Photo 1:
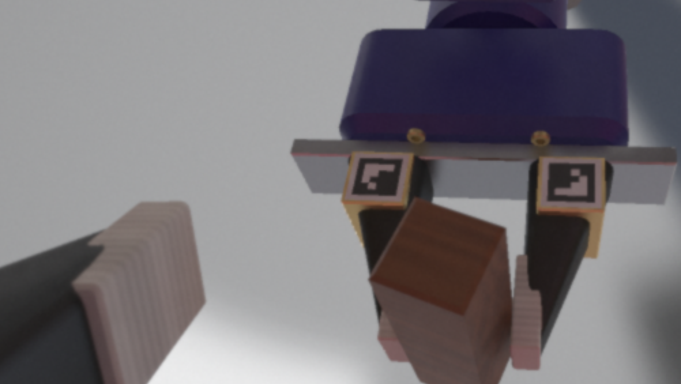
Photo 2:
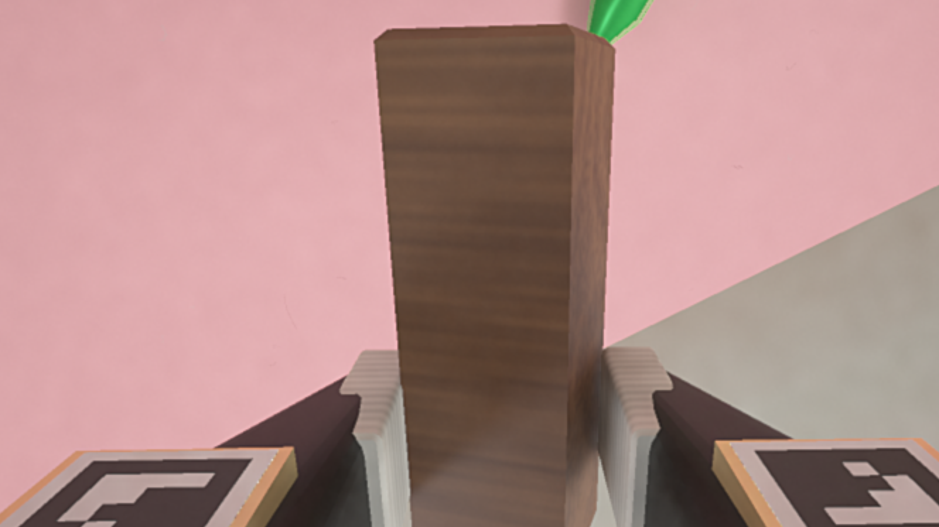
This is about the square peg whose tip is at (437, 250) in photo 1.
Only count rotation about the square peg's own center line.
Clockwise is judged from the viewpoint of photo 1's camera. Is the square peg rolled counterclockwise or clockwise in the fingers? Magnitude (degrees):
clockwise, 19°
